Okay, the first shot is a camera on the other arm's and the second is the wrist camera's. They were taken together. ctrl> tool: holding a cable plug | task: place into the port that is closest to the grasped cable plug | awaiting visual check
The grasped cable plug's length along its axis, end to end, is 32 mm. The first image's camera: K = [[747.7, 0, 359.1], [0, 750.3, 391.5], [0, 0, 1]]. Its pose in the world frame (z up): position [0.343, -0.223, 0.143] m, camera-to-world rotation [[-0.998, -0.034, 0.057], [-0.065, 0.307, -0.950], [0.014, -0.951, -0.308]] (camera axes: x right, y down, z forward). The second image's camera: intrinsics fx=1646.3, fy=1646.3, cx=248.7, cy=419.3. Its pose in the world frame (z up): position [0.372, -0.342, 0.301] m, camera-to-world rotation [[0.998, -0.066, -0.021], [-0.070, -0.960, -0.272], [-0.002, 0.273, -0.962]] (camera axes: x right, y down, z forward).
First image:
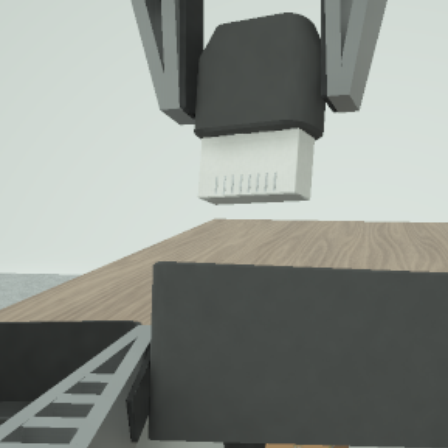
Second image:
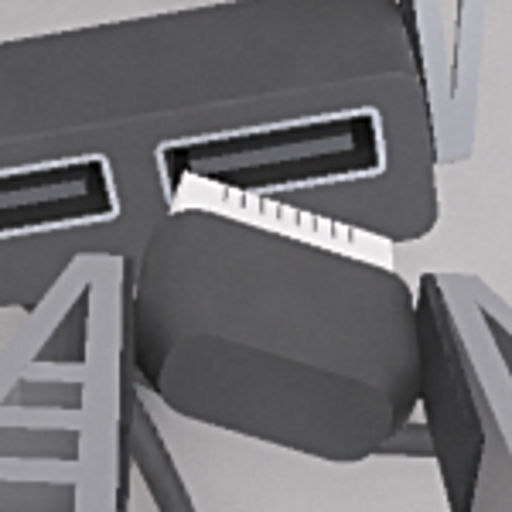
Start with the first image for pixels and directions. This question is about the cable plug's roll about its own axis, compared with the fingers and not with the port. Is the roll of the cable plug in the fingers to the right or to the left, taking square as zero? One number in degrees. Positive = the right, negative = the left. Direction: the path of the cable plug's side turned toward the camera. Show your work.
Across its leading end, its midline runs from [206, 201] to [302, 197]
Square in the fingers, that would run from [199, 198] to [308, 200]
So it's rolled about 14° to the left
Answer: -14
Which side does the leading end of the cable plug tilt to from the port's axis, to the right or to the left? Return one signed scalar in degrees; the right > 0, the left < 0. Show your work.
Leading end at [252, 199]
30 mm back along its center line: [264, 41]
If it were straight, that would be at [257, 41]
The difference has a component of 6.5 px to the right
At about 5.3 px/mm, that's 6.5 / 5.3 = 1.2 mm
Its back end leans asin(1.2 / 30) = 2° that way, so its leading end points to the left
Answer: -2
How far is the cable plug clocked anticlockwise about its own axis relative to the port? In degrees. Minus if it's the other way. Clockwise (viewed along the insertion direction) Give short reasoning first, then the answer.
Across its leading end, its midline runs from [206, 201] to [302, 197]
Matched to the port, that would run from [194, 194] to [310, 204]
So it's rolled about 29° clockwise
Answer: -29
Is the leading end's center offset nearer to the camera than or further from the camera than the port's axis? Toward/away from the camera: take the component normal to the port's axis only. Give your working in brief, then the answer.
The first image: leading end at [252, 199], port at [250, 269]
The second image: leading end at [278, 229], port at [271, 158]
Let g be the gap along the axis, d the offset away from the first image's camera, and s the offset to the right in the first image
s ≈ 0.2 mm
In the first image it looks 13.3 mm out along the axis: 0.99 g - 0.14 d = 13.3
In the second image it looks 7.2 mm out along the axis: 0.4 g + 0.9 d + 0.18 s = 7.2
Solving: g = 13.7 mm, d = 1.9 mm
Answer: further
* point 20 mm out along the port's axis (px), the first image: [253, 163]
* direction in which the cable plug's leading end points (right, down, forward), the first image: [-0.07, 1.00, 0.02]
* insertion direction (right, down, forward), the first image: [-0.03, 1.00, 0.02]
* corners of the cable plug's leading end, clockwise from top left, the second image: [184, 171], [390, 239], [369, 285], [166, 220]
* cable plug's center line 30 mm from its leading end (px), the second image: [276, 385]
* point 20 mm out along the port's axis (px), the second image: [277, 241]
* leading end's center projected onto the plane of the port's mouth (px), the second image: [274, 174]
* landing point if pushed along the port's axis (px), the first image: [250, 271]
